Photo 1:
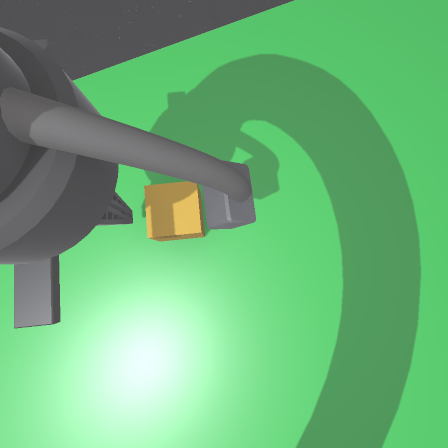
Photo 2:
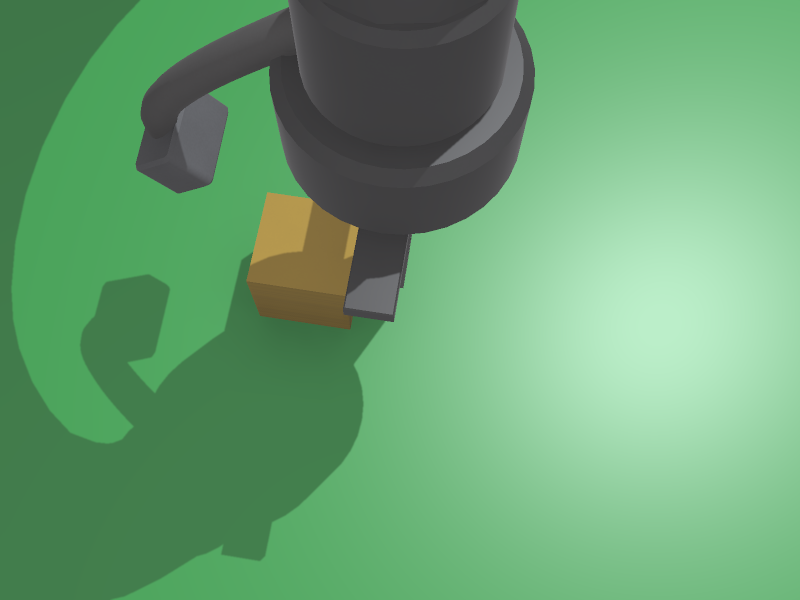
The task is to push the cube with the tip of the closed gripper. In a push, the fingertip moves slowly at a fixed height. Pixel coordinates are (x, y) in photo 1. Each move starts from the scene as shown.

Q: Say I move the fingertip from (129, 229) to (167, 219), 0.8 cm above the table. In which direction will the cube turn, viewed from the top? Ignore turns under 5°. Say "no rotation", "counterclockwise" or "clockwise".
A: no rotation

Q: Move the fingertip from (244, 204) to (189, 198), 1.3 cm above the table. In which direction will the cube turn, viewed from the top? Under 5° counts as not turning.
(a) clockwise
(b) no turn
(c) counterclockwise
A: c

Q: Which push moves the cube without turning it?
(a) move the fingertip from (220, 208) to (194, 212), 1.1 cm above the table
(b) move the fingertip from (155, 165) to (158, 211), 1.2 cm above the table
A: (a)

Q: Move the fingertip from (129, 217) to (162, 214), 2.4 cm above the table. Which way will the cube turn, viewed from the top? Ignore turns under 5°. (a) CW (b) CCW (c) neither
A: c

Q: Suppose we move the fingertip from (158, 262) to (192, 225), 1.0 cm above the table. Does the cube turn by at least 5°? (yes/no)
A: yes
